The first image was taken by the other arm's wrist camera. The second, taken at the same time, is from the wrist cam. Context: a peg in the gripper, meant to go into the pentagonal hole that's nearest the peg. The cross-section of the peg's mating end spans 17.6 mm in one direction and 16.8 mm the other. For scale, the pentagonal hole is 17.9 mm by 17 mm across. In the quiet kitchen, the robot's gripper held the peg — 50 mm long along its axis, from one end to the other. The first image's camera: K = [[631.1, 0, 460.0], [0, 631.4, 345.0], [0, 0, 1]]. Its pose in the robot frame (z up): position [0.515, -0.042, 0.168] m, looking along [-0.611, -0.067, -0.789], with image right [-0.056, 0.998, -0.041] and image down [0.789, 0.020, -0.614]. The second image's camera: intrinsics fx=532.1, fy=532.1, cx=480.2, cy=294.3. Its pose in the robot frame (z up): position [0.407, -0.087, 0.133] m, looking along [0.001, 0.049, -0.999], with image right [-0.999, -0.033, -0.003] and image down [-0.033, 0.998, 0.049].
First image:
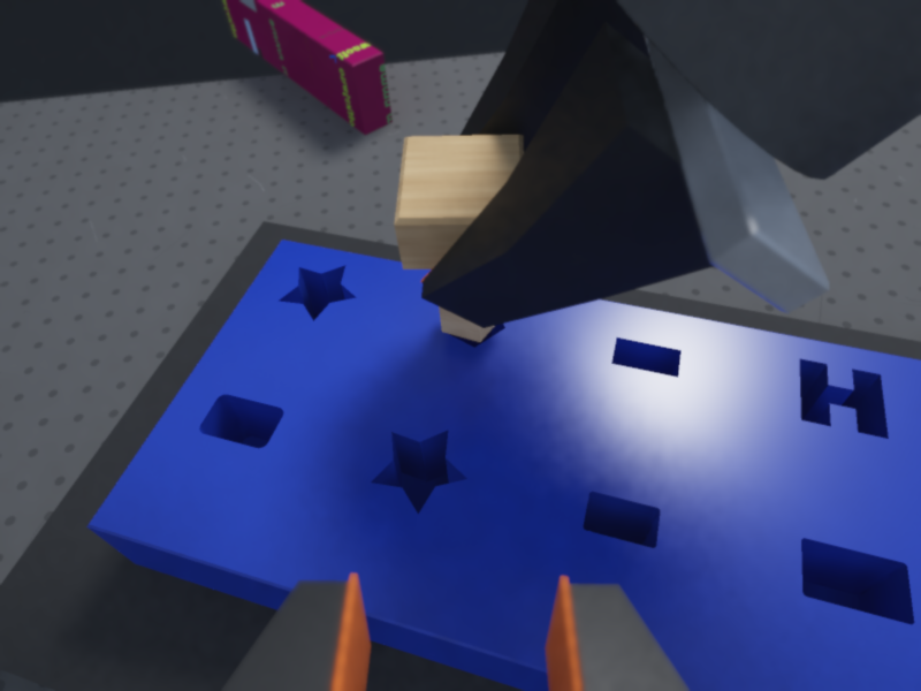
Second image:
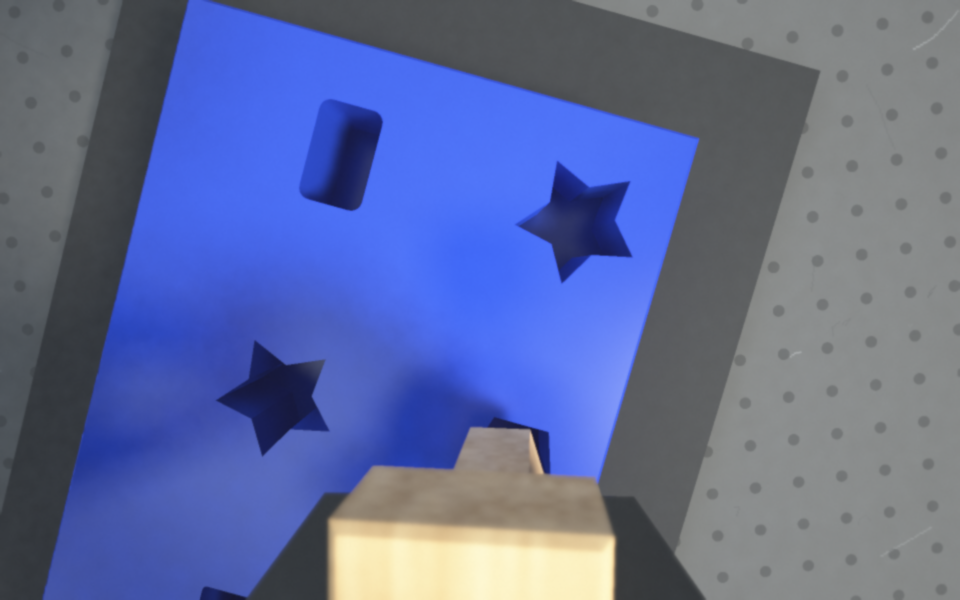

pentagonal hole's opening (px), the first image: (473, 321)
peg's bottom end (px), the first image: (470, 315)
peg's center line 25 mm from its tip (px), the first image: (466, 255)
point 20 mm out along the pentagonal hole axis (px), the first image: (471, 271)
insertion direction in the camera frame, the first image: [0.04, 0.61, 0.79]
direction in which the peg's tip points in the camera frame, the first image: [0.05, 0.54, 0.84]
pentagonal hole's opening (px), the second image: (511, 461)
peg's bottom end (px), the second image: (499, 468)
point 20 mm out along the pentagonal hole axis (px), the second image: (518, 507)
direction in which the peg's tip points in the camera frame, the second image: [0.10, -0.04, 0.99]
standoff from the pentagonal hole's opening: 5.6 mm
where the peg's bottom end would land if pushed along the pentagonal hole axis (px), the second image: (498, 457)
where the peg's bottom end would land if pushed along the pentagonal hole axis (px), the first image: (470, 328)
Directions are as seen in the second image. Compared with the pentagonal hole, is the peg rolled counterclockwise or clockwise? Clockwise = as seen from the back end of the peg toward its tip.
counterclockwise
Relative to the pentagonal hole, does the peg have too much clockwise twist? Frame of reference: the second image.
No.
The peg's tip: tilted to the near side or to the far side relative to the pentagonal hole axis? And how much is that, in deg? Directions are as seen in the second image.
1 deg to the far side
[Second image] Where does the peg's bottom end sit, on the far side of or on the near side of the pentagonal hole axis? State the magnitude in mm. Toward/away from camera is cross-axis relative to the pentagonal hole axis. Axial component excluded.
1.0 mm to the near side
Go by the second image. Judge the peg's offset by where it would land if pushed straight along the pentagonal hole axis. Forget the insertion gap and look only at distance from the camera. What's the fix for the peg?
Move it away from the camera.
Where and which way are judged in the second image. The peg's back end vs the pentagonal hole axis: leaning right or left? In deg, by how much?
5 deg left
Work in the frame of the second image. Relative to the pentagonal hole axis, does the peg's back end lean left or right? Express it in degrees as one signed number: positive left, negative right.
5
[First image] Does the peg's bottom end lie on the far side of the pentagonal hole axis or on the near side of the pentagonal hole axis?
near side
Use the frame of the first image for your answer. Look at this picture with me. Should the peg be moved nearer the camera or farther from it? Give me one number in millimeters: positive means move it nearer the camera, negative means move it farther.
-2.4 mm
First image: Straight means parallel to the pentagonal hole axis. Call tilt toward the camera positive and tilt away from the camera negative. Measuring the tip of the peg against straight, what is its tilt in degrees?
-5°
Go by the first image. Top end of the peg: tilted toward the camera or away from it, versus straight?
Toward
